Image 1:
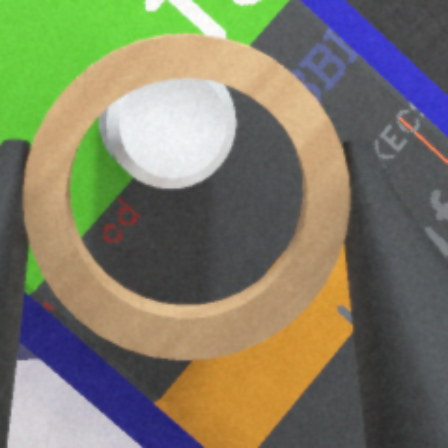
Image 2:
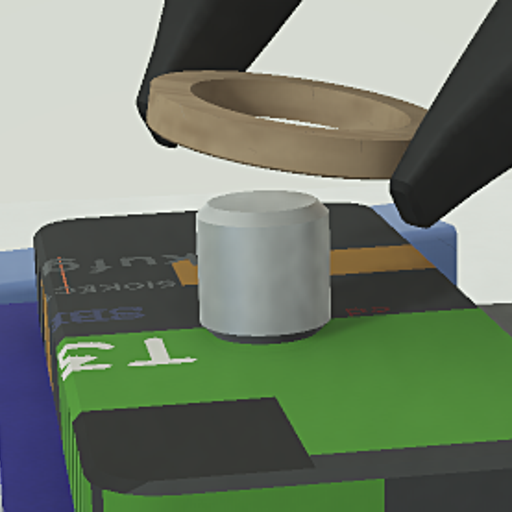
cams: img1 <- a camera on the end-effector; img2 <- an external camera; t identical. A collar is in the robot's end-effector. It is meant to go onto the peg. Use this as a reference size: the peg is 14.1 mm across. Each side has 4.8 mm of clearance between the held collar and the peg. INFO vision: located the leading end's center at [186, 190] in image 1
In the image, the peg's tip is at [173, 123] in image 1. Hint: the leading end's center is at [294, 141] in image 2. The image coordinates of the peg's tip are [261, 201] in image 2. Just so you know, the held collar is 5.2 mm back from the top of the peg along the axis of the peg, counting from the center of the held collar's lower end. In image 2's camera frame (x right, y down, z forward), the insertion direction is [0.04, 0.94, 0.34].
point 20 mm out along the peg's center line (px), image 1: [205, 136]
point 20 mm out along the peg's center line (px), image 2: [256, 7]
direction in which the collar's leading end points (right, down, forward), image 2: [-0.13, 0.92, 0.37]
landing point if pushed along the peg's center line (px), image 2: [295, 189]
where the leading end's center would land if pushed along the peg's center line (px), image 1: [179, 184]
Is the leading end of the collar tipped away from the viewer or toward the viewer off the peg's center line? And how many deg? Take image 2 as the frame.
2° away
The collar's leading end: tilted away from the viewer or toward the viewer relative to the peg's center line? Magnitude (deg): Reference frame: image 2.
2° away
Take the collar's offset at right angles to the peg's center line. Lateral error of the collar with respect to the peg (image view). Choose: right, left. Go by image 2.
Right
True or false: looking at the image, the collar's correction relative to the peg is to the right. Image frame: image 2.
False
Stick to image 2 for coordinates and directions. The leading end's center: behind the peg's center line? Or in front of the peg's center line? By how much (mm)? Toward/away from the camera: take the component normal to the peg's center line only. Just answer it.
5.4 mm behind
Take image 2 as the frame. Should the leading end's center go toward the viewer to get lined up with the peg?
yes
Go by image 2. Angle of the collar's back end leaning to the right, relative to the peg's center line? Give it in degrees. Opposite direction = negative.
10
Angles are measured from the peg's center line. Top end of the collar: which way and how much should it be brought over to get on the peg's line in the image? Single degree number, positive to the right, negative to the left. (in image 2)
-10°
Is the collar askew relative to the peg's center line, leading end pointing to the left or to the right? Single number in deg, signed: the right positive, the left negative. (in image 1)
9
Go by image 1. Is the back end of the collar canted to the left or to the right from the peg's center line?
left
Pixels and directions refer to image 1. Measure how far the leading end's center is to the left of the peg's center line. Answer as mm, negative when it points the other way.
-0.6
